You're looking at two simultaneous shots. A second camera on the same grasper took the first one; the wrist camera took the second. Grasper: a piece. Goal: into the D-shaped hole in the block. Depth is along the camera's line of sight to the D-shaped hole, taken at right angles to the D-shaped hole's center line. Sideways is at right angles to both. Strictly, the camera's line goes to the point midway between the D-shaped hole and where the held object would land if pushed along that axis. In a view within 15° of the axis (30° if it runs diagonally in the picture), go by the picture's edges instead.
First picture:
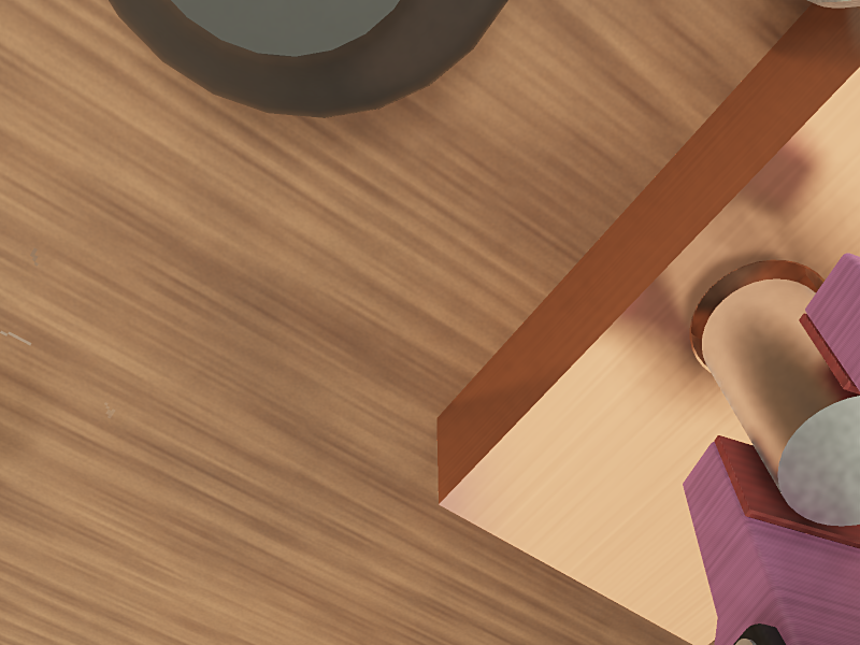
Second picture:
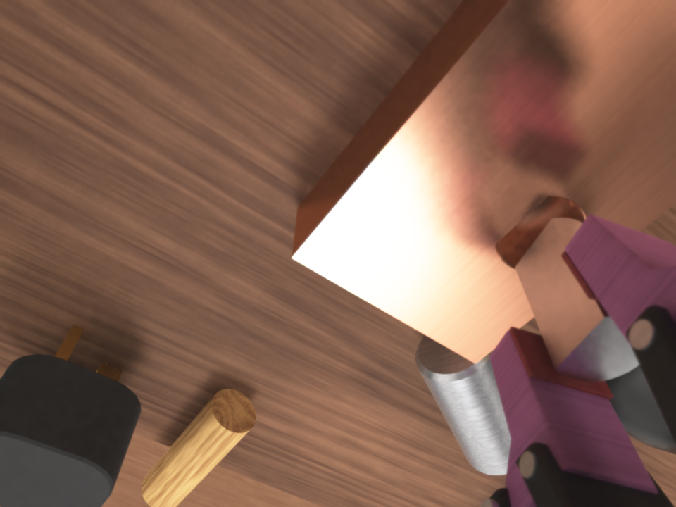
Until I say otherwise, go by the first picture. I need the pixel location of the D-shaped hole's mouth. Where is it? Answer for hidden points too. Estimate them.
(761, 324)

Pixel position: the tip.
(765, 336)

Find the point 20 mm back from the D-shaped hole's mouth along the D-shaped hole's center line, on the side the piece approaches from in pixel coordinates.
(808, 396)

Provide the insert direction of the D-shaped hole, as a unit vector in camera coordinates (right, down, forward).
[-0.01, -0.50, 0.87]

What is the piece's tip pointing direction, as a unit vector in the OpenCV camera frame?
[-0.02, -0.45, 0.89]

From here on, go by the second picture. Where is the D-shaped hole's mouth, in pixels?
(540, 235)

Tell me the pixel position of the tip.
(552, 250)

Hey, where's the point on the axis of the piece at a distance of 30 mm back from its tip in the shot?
(597, 341)

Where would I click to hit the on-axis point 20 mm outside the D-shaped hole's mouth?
(568, 284)

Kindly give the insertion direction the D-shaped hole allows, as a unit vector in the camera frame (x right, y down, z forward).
[0.00, -0.57, 0.82]

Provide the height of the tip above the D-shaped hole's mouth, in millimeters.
5.3 mm

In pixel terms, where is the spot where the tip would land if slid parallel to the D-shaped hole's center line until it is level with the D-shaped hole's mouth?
(545, 238)

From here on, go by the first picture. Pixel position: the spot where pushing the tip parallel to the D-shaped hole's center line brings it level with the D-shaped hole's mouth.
(754, 319)

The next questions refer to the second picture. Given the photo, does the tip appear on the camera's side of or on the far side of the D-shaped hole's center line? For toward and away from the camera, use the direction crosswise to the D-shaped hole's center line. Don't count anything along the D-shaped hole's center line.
far side

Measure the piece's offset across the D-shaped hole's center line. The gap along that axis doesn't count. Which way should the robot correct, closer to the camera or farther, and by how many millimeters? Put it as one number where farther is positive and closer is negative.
-1.5 mm

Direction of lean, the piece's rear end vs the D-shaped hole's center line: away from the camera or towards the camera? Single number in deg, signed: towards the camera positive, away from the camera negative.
-3

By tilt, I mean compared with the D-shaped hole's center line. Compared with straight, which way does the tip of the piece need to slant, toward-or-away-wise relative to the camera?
Away from the camera

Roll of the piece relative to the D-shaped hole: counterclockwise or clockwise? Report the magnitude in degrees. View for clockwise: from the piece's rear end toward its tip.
counterclockwise, 16°

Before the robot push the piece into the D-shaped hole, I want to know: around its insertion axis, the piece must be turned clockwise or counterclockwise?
Clockwise

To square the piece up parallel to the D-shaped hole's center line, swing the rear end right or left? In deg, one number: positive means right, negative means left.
2

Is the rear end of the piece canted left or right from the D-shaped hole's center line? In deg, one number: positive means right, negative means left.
-2

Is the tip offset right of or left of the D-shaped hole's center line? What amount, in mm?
right, 0.6 mm
